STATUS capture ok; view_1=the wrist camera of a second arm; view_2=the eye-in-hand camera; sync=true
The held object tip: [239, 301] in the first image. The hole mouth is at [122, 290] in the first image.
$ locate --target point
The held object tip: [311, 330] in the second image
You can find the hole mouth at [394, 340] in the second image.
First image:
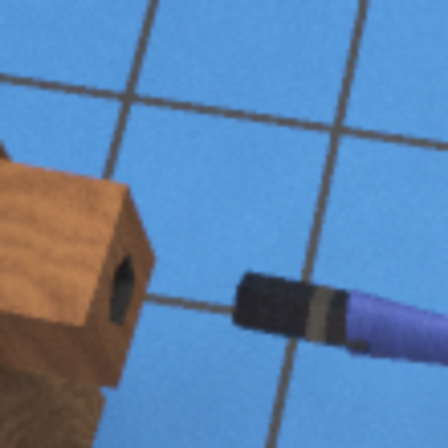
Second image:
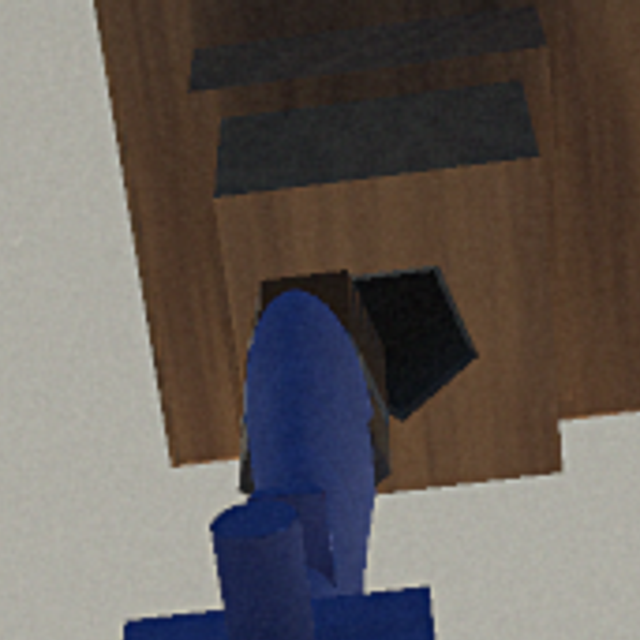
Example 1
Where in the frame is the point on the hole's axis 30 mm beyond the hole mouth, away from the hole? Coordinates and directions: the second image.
[410, 529]

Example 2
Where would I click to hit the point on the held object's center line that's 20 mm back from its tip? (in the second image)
[311, 462]

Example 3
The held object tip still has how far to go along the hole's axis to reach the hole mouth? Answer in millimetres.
15 mm

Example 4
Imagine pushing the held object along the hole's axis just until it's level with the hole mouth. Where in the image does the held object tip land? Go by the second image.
[310, 250]

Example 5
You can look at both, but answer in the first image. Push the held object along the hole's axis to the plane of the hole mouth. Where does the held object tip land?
[140, 281]

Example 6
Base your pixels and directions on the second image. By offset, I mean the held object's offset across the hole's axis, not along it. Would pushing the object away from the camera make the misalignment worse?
No

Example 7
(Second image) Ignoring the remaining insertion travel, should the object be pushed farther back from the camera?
Yes.

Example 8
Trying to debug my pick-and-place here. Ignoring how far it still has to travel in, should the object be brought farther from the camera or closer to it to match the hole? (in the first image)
Closer

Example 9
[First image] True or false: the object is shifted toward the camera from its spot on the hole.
False
